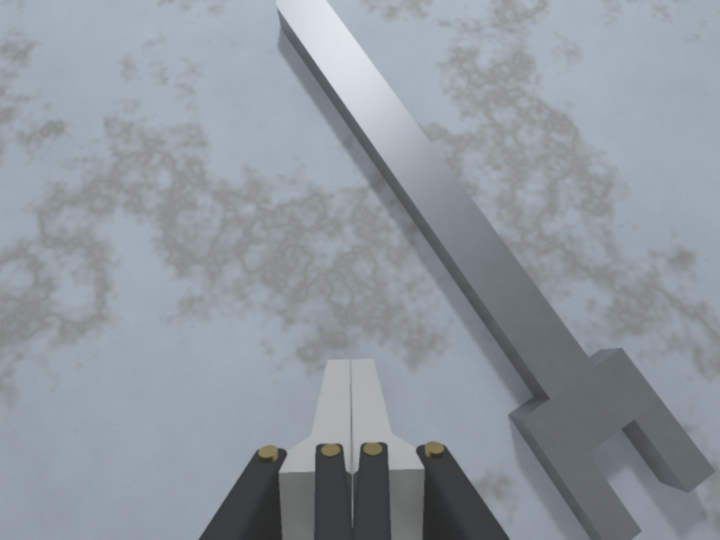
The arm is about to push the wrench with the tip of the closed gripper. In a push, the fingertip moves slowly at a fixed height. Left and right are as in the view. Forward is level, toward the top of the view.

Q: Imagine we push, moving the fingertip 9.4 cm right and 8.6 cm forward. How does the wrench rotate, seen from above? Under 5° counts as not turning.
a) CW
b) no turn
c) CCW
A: c

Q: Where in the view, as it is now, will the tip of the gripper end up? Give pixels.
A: [558, 188]
